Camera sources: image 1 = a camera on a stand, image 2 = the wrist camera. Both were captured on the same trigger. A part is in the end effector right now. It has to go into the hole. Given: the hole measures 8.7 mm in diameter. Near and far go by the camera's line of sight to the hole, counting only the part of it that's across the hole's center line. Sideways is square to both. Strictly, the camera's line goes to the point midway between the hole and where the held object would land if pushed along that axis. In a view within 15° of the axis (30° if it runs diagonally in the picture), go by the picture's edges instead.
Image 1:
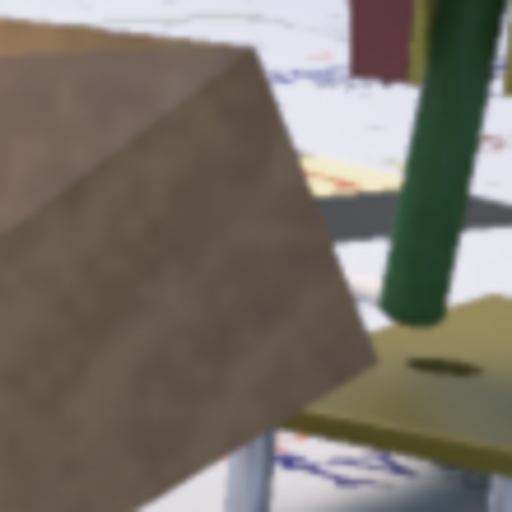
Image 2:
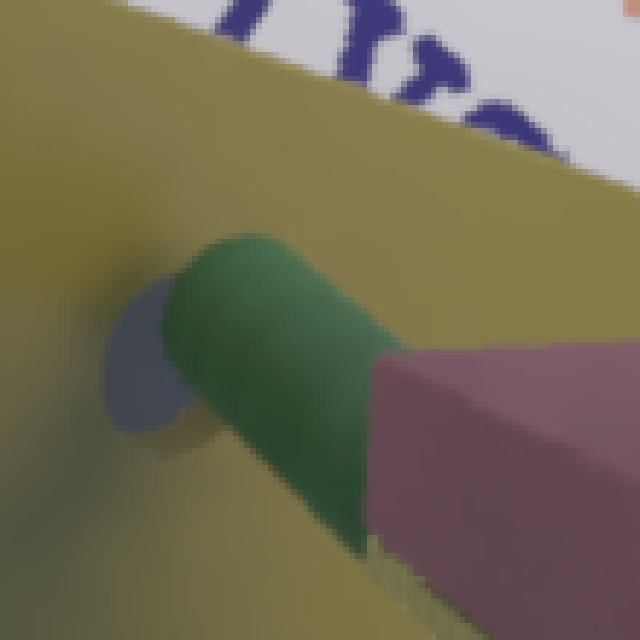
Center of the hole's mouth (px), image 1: (444, 367)
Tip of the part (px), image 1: (409, 318)
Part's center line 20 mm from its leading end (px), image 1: (443, 147)
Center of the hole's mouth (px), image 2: (180, 363)
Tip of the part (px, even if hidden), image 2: (230, 308)
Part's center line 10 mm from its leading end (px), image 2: (336, 405)
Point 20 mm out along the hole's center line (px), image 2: (442, 523)
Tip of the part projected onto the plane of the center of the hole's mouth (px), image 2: (170, 274)
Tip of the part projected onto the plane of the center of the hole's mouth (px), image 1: (405, 363)
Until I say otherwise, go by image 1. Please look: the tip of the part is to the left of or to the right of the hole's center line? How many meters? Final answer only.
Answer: 0.0044 m left
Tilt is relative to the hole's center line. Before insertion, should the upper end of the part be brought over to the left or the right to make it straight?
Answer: left
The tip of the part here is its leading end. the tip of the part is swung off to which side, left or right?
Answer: left
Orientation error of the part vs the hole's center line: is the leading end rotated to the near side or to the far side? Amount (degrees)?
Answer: 7° to the far side
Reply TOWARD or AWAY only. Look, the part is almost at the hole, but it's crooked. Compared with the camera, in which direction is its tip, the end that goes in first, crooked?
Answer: AWAY
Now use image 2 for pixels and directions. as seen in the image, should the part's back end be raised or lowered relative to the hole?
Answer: it should be raised.
